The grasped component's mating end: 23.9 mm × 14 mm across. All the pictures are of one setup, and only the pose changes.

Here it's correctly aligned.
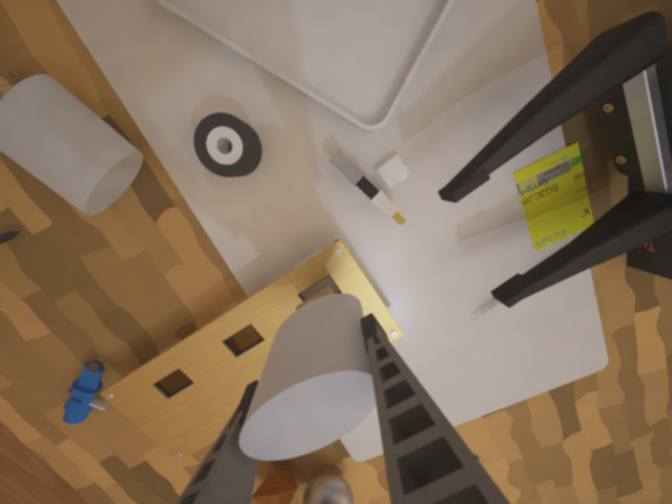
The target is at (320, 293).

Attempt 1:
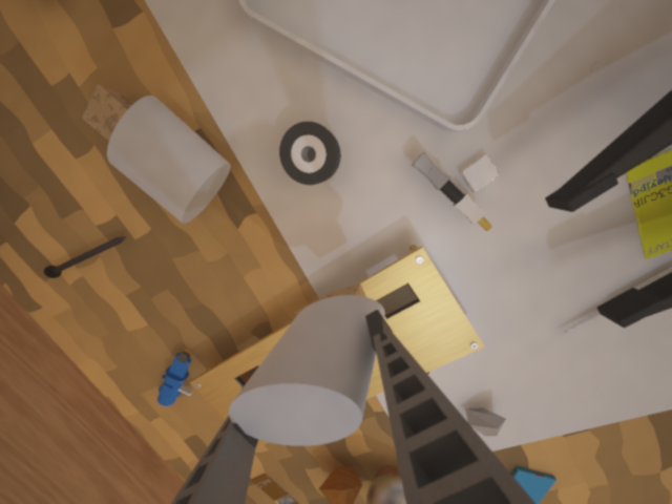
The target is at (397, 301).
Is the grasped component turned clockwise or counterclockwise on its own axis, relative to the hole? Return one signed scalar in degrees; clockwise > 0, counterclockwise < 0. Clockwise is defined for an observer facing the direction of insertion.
10

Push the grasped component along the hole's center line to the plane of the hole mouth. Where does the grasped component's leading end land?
(349, 287)

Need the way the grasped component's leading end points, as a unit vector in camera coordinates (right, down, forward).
[0.27, -0.35, 0.90]

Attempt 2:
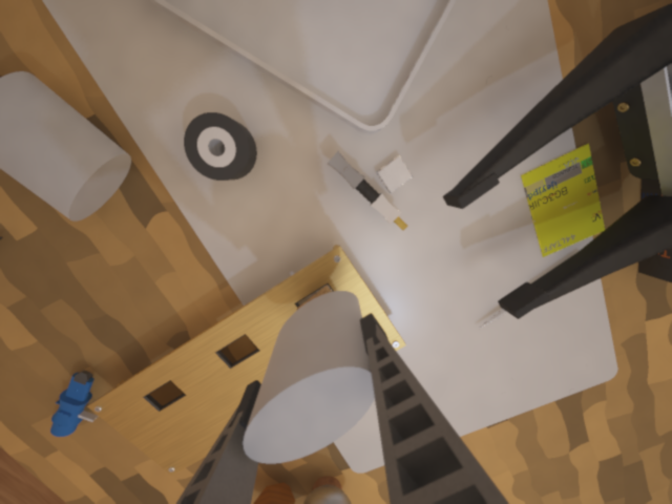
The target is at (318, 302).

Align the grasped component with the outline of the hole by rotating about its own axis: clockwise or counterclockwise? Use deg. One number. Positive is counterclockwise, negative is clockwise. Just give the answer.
-6

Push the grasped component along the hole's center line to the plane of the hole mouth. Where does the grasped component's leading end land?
(319, 300)

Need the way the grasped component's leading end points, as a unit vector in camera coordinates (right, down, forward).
[-0.04, -0.29, 0.96]

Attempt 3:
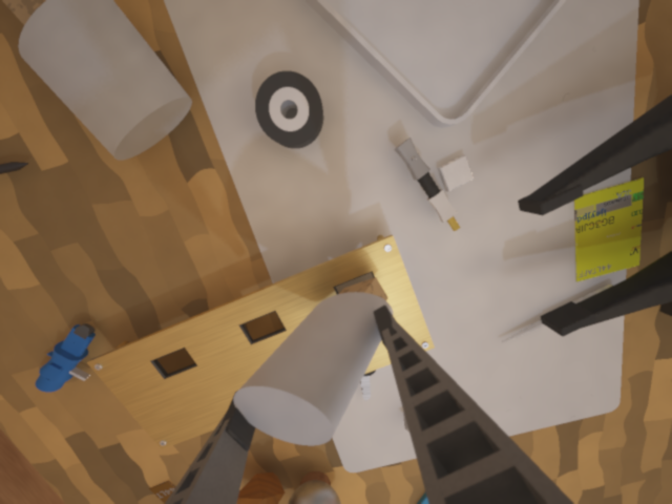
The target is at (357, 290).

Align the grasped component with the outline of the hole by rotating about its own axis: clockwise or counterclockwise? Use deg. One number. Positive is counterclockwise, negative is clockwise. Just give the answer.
-10

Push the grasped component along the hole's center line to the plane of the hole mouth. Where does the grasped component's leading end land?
(364, 285)

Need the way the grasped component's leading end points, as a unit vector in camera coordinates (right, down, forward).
[0.46, -0.43, 0.78]

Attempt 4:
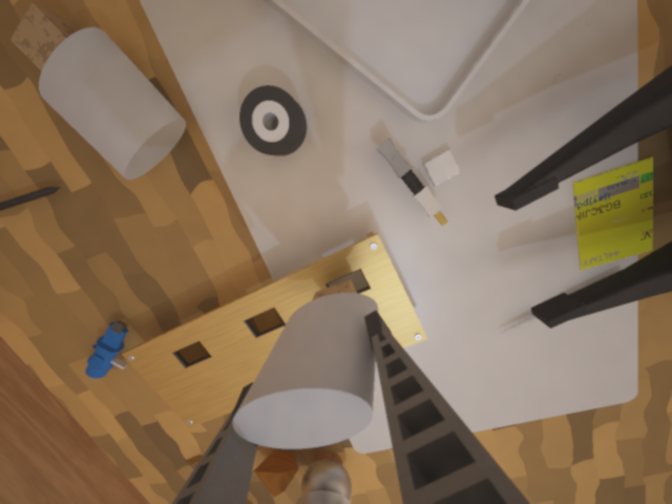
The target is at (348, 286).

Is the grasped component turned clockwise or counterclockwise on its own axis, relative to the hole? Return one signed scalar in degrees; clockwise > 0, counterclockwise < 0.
1

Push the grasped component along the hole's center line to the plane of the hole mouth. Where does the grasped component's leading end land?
(339, 285)

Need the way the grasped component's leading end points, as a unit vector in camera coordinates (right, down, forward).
[0.16, -0.39, 0.91]

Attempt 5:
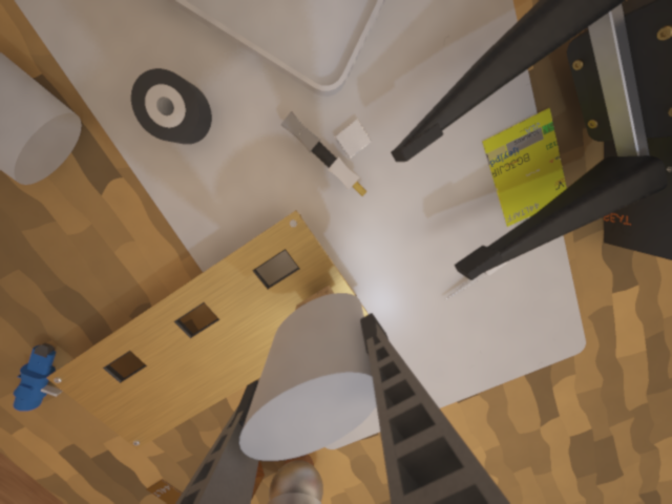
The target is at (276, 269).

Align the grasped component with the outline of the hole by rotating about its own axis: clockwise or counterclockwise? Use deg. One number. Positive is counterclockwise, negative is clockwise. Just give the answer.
0

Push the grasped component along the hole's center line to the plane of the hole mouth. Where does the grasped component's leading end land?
(319, 295)

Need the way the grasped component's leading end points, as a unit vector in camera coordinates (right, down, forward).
[-0.04, -0.30, 0.95]

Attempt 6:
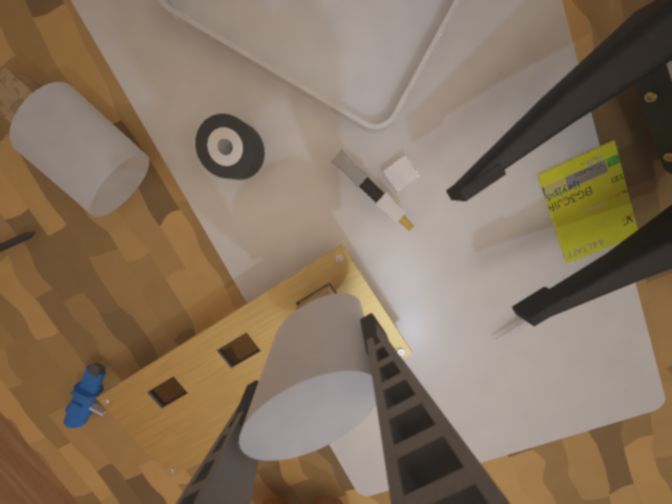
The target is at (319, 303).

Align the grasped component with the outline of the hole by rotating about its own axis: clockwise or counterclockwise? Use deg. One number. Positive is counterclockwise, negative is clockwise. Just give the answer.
0

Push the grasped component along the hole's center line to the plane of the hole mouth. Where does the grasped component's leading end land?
(319, 303)

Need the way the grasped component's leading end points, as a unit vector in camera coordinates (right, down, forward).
[-0.04, -0.29, 0.96]

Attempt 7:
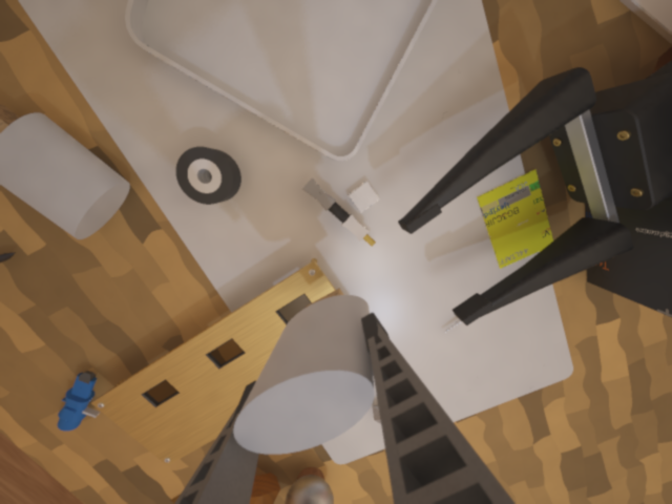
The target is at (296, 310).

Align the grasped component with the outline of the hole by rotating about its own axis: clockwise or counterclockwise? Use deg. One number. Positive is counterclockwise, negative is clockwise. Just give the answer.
1

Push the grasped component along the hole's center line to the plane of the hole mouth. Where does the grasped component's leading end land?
(329, 289)

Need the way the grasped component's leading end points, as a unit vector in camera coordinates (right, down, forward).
[0.07, -0.27, 0.96]
